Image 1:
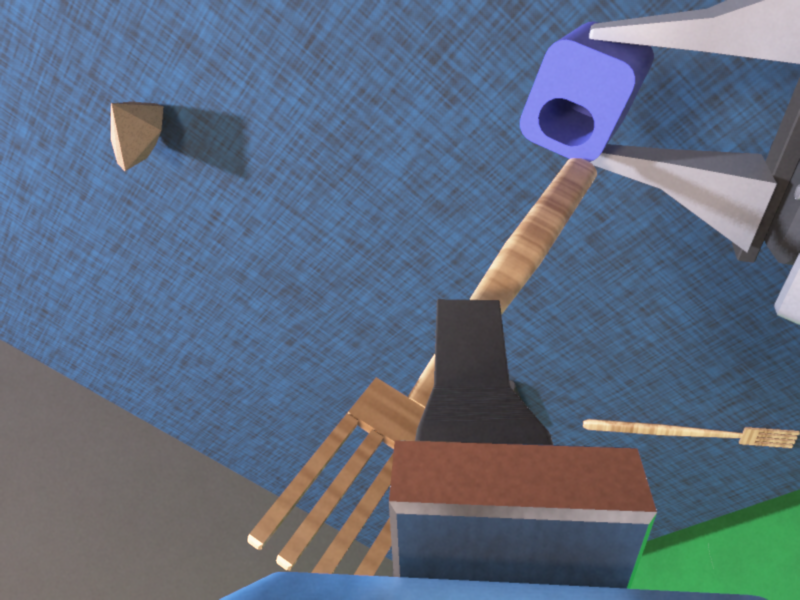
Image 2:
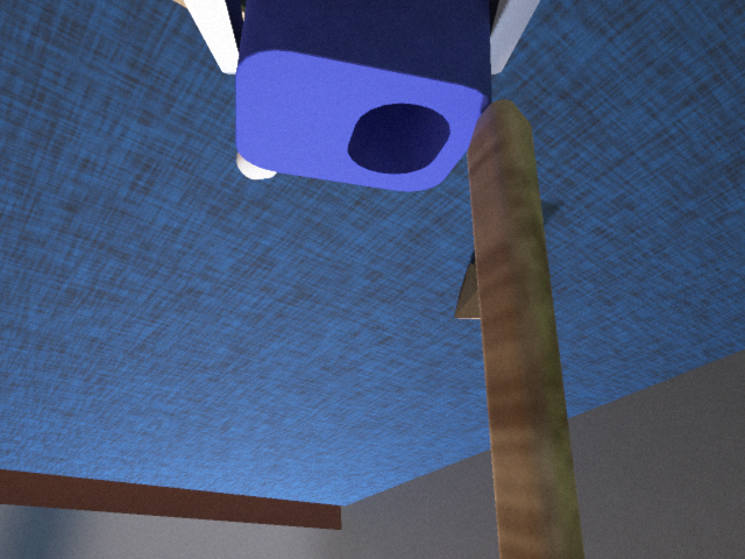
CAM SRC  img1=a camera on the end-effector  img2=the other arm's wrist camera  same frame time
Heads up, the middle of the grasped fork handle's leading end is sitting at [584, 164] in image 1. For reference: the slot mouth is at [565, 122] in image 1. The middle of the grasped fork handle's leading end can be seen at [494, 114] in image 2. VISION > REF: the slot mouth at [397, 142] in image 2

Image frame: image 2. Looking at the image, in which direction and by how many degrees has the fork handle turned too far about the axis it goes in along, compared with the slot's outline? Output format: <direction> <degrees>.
clockwise 3
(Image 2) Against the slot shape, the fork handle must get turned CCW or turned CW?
CCW
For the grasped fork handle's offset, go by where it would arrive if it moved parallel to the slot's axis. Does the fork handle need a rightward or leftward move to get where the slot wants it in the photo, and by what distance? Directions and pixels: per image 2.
Leftward, 13 mm
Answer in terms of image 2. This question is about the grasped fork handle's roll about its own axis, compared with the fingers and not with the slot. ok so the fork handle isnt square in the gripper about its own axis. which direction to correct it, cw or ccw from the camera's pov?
ccw
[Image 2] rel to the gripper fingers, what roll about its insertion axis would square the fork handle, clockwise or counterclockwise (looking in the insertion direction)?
counterclockwise
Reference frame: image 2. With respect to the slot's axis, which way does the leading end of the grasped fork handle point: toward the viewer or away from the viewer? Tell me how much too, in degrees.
Toward, 1°
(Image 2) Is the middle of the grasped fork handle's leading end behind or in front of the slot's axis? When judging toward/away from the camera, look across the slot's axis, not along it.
In front
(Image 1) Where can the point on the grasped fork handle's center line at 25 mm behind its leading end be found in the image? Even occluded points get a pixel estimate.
[562, 197]
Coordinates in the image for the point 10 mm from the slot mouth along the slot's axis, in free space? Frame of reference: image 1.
[557, 131]
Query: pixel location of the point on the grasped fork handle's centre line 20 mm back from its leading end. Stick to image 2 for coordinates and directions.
[510, 263]
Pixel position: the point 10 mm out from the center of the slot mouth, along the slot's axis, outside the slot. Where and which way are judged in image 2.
[394, 205]
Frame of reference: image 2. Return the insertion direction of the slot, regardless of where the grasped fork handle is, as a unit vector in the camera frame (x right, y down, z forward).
[0.05, -0.95, 0.31]
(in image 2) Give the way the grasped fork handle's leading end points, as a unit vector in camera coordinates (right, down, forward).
[-0.01, -0.96, 0.30]
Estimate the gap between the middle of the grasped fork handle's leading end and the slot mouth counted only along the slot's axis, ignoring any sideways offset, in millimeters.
1 mm
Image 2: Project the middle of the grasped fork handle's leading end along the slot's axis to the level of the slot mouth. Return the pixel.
[494, 108]
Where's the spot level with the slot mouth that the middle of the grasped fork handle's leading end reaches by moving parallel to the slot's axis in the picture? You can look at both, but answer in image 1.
[585, 164]
